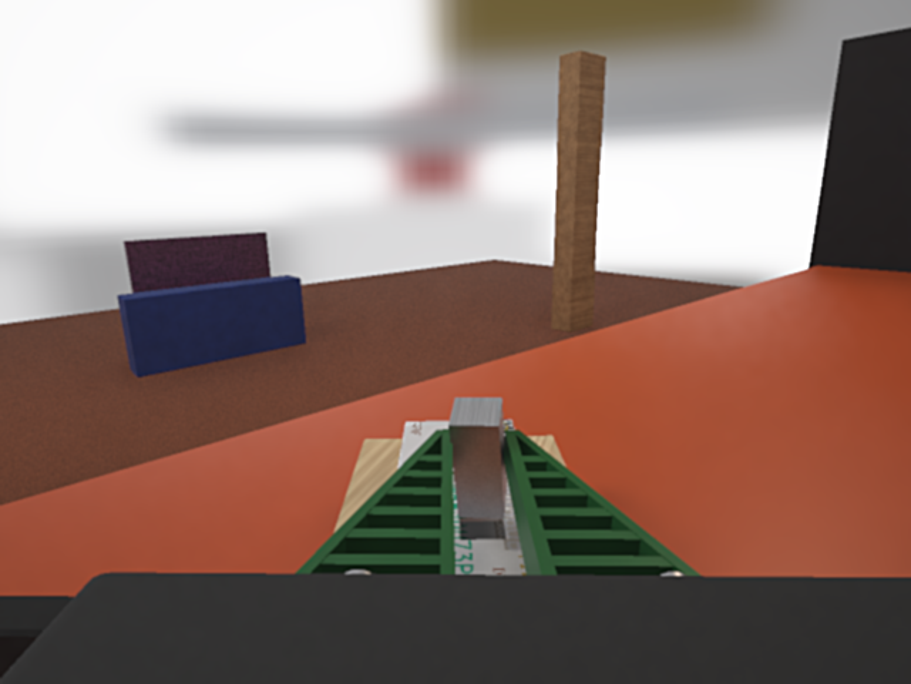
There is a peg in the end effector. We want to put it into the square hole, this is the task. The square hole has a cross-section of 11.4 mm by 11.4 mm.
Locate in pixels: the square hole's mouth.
[482, 524]
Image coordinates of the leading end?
[483, 501]
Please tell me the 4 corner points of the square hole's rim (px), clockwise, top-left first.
[459, 512], [503, 511], [508, 538], [460, 539]
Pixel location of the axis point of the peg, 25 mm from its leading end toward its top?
[476, 414]
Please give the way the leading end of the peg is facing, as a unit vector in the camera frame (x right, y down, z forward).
[0.09, 0.90, 0.44]
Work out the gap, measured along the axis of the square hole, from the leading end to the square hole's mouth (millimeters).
8.0 mm
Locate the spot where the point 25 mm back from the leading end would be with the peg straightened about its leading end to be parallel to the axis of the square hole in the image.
[482, 404]
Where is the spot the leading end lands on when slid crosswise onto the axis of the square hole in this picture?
[482, 495]
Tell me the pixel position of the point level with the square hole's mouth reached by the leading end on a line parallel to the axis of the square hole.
[483, 530]
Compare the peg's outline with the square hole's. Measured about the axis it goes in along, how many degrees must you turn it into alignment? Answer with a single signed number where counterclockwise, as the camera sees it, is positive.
+9 degrees
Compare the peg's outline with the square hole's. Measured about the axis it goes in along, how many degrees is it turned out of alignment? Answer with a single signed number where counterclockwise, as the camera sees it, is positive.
-9 degrees
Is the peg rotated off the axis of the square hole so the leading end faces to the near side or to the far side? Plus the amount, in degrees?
far side, 11 degrees
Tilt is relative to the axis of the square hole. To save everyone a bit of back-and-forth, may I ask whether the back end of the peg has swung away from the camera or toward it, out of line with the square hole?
Toward
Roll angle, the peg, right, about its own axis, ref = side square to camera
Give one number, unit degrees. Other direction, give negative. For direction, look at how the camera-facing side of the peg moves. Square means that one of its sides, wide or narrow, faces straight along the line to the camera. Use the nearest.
-8
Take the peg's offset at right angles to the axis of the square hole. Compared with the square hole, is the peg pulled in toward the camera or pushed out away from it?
Pulled in
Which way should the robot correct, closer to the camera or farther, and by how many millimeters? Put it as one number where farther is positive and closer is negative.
+2.5 mm
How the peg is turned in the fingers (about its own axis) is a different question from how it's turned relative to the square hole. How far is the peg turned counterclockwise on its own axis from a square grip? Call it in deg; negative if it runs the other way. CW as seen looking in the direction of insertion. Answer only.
-9
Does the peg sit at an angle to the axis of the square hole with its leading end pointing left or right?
right
